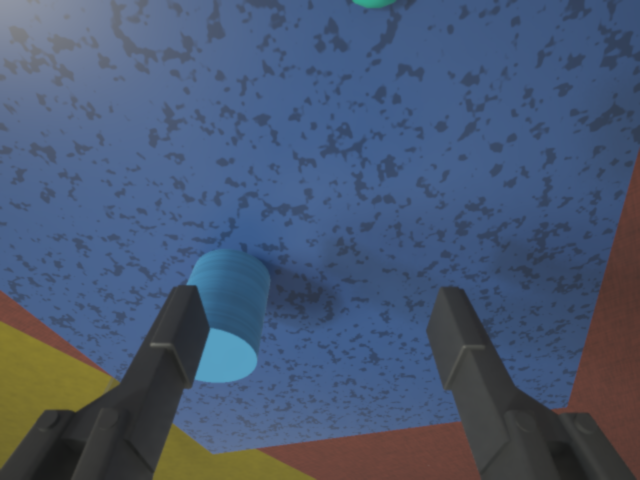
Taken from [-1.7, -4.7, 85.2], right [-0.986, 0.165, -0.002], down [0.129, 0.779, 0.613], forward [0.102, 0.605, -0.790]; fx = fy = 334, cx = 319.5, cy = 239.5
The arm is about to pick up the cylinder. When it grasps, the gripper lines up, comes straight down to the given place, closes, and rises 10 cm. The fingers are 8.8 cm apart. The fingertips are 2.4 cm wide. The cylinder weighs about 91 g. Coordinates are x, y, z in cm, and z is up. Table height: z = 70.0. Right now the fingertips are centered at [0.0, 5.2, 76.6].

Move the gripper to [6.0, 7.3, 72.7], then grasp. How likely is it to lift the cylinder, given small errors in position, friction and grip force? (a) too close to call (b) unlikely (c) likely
c
